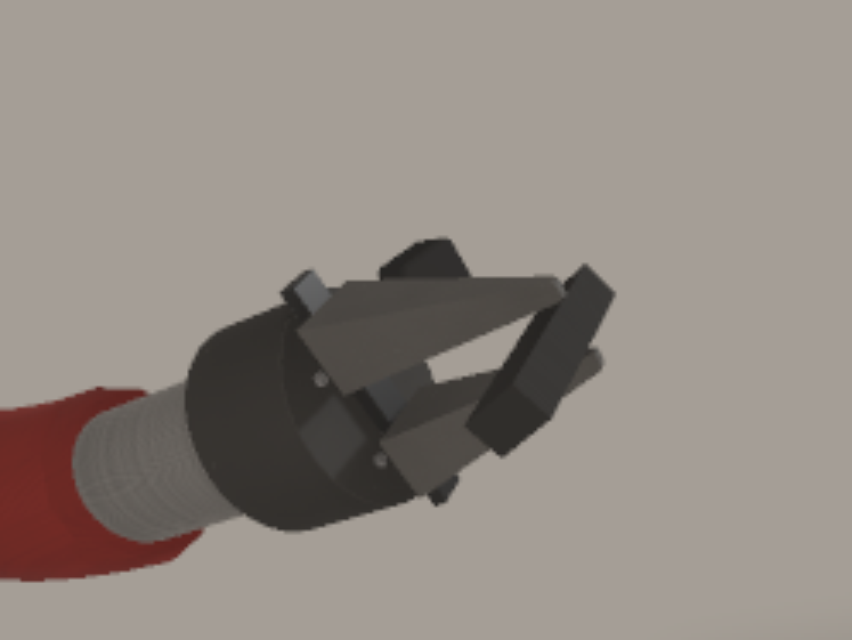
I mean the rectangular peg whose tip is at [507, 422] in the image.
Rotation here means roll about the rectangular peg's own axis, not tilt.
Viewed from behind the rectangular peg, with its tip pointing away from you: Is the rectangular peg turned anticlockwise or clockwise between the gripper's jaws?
Clockwise
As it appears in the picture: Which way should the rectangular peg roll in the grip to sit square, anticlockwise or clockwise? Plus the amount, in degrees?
20° clockwise
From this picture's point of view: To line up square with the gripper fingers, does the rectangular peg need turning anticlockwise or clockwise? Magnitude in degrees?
20° clockwise
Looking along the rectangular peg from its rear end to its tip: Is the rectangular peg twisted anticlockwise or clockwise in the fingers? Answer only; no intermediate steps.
Clockwise
